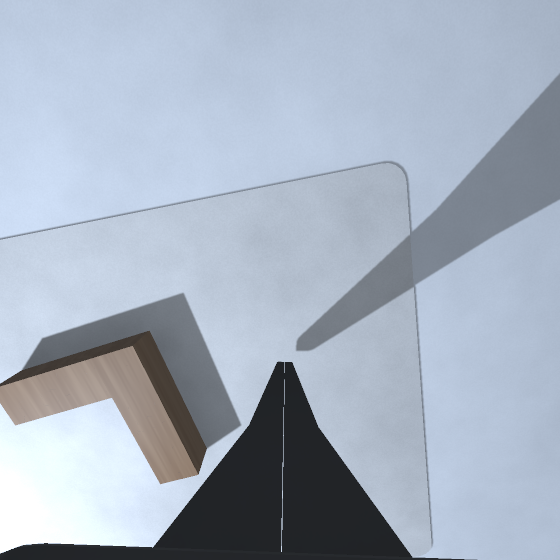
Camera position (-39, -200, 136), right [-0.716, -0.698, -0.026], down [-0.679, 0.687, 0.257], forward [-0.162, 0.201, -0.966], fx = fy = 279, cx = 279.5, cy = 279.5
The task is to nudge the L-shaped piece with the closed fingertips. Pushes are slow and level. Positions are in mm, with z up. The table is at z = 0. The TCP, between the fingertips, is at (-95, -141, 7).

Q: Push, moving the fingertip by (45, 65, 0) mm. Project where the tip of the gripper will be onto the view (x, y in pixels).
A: (142, 388)

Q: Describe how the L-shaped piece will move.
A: It slides along with almost no turn.

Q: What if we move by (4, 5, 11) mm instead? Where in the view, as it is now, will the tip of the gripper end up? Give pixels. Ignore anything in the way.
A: (271, 381)

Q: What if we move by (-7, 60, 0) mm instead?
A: (218, 439)

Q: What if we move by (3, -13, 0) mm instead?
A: (297, 347)

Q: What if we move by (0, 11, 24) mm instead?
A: (267, 411)

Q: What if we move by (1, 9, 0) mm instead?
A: (271, 375)
